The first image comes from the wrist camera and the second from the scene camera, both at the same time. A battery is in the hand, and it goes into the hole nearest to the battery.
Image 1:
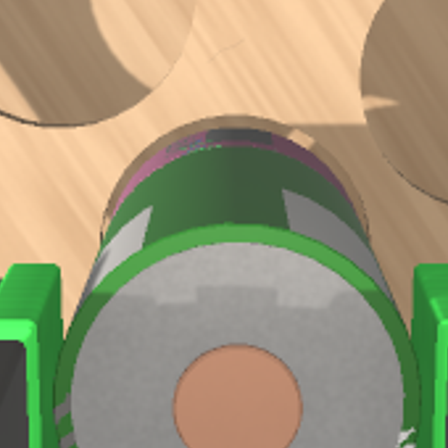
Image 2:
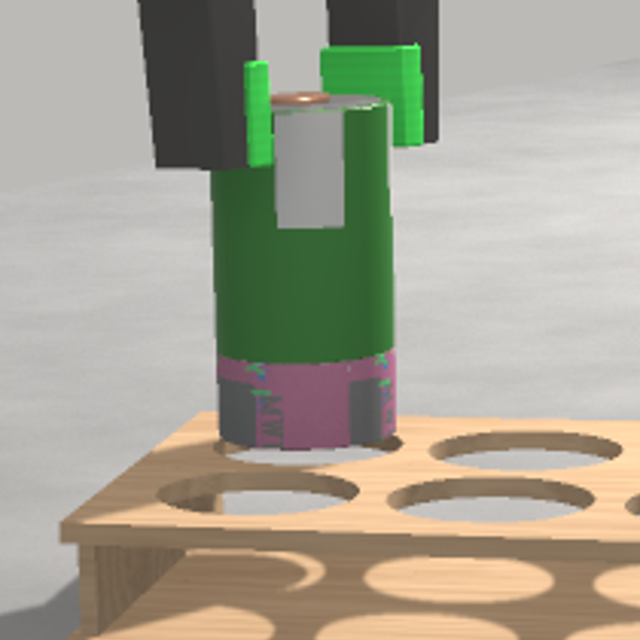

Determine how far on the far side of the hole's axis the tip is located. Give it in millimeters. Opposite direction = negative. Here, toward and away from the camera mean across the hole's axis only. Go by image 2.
0.1
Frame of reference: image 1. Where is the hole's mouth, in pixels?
(235, 249)
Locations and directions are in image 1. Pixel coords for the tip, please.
(234, 253)
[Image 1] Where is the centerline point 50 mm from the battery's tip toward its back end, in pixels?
(236, 368)
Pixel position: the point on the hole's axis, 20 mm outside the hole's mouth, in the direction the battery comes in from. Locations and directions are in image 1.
(234, 285)
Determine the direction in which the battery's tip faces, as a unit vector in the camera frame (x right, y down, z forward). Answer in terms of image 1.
[-0.01, -0.21, 0.98]
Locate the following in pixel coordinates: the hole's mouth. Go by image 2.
(307, 444)
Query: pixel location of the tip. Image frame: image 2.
(307, 433)
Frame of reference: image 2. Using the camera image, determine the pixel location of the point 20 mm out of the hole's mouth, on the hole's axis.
(305, 338)
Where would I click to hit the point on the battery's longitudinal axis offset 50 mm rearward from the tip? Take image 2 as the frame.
(300, 163)
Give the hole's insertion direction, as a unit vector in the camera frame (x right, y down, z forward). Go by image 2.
[0.03, 0.97, 0.25]
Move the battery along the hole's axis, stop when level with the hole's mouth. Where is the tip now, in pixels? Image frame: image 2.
(307, 444)
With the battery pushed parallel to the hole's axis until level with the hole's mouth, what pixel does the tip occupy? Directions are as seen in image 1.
(234, 249)
